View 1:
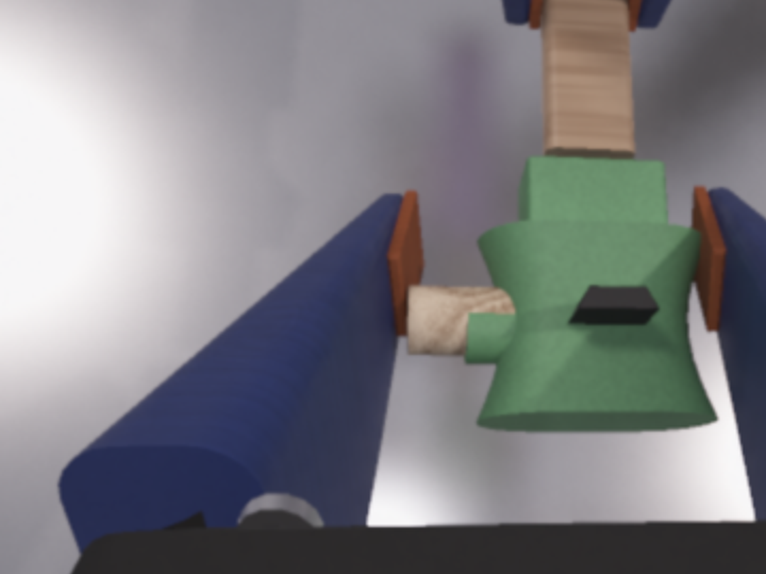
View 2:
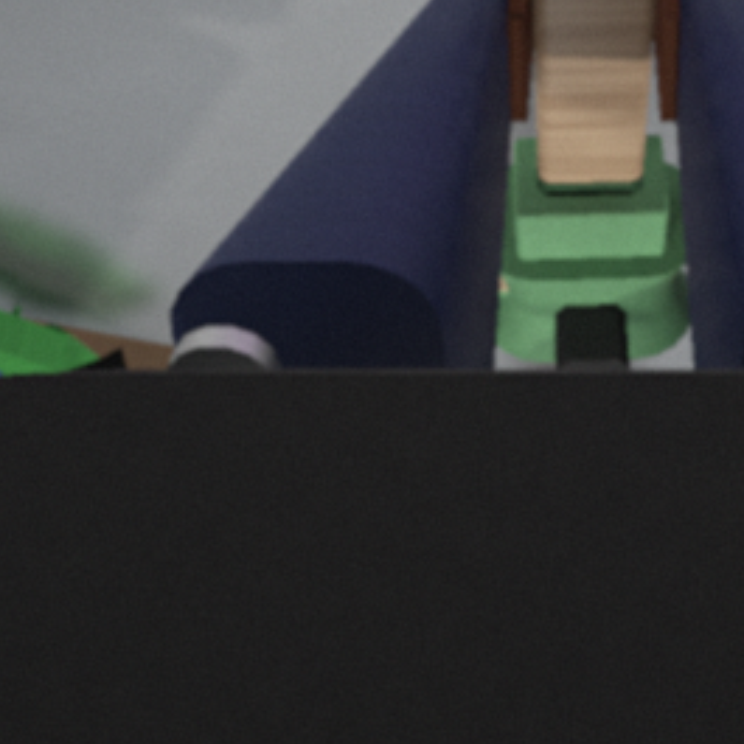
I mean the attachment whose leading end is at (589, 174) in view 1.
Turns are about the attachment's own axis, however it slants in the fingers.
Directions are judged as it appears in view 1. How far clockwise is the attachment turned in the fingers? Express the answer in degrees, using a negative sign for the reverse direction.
9
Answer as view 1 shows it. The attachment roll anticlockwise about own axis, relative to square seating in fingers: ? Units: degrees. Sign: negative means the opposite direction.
-9
